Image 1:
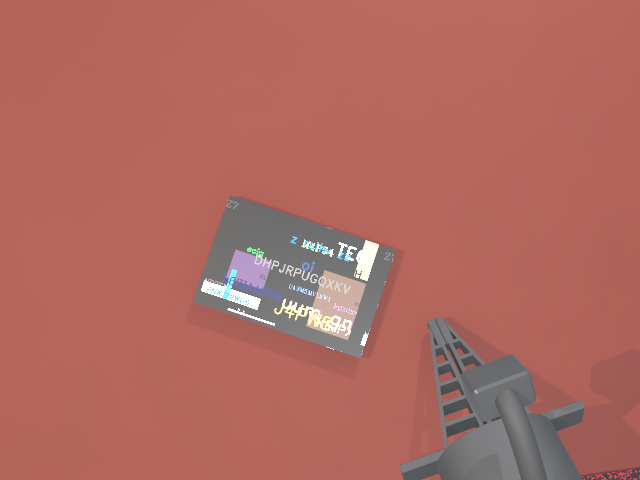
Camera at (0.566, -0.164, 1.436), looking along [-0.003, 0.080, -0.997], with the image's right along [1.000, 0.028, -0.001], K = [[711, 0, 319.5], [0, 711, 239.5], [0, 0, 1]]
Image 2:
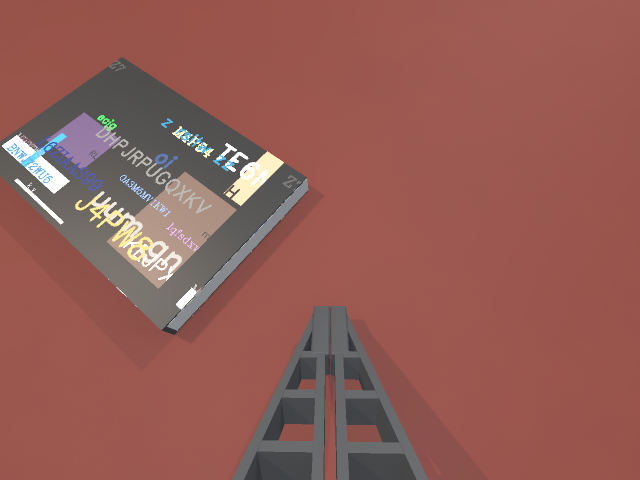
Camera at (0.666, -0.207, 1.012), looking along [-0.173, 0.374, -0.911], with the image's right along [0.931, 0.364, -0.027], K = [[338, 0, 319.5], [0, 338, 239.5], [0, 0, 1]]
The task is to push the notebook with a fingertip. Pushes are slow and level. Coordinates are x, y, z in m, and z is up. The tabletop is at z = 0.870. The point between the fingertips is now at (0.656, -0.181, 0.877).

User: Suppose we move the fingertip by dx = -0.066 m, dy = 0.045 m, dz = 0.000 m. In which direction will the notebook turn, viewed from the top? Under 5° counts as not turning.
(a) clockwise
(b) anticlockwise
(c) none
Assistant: b

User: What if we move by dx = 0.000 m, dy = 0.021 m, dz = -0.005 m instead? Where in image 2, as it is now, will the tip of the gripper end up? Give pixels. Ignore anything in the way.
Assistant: (346, 273)

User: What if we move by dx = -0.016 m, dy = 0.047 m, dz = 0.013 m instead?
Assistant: (333, 192)

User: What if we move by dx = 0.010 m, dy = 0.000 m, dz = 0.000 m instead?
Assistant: (354, 325)
